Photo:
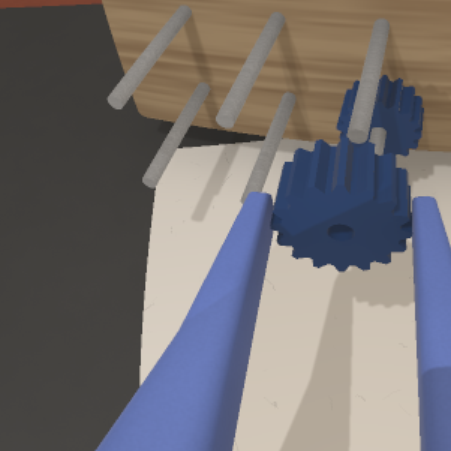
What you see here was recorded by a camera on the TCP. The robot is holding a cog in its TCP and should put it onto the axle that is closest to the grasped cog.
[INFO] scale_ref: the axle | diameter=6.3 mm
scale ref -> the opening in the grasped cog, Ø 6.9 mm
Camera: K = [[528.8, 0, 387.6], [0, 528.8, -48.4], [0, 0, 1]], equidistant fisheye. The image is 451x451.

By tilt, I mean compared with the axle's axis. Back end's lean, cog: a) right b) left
a

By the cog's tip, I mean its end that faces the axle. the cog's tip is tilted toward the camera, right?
no

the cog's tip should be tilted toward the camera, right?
yes
